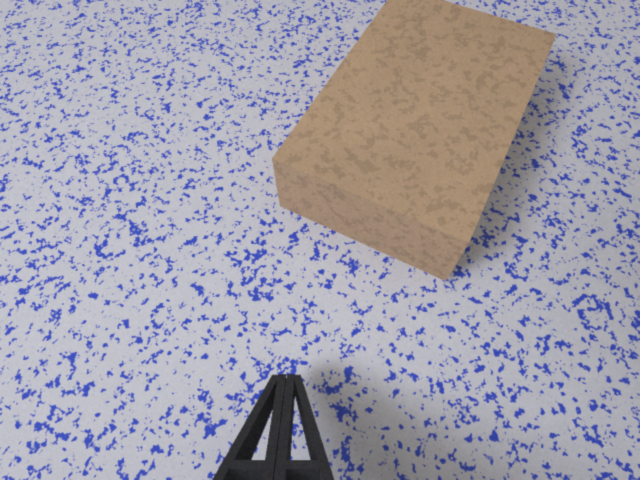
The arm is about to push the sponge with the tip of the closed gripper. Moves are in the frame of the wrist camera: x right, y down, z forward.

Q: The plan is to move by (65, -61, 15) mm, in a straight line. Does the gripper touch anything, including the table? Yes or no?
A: Yes
